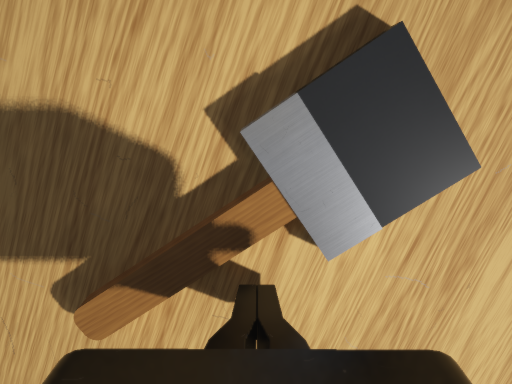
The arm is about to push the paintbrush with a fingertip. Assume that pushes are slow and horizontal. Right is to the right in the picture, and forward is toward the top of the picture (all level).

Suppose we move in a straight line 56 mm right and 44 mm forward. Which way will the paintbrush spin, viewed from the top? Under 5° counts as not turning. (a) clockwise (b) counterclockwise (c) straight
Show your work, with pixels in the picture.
The push goes from (256, 299) to (389, 206).
In the picture, it goes mostly right.
The center of mass is at (295, 188).
The push's line passes below the center of mass.
Pushing right, below the center of mass, turns it counterclockwise.
Answer: b

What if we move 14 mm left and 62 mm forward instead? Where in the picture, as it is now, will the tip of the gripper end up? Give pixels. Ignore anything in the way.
(222, 164)

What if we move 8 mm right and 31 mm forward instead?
(276, 234)

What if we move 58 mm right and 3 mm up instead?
(389, 303)

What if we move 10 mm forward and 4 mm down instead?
(256, 274)
